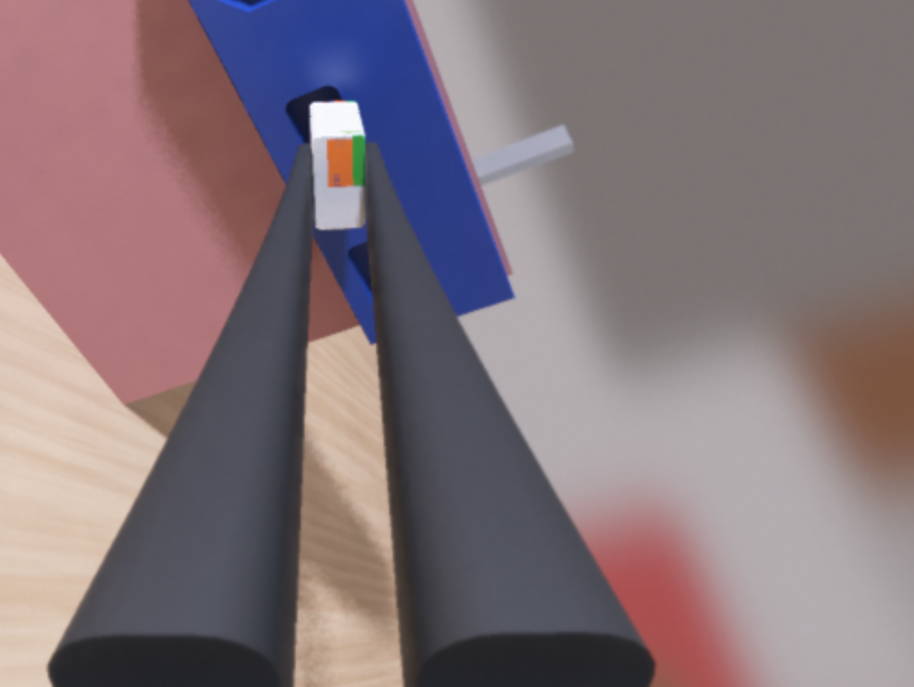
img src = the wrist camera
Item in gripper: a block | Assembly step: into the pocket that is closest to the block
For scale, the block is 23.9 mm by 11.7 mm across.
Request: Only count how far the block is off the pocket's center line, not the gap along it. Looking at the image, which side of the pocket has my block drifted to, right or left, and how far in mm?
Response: Right, 1.4 mm

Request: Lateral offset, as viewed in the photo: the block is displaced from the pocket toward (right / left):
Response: Right

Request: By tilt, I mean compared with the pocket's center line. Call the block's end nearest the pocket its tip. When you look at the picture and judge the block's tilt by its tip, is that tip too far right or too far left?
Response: The tip is too far left.

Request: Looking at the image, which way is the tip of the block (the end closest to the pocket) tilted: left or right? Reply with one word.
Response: left

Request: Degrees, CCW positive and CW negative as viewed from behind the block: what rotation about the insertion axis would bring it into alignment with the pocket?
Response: 22°

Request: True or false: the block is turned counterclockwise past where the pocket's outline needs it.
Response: False
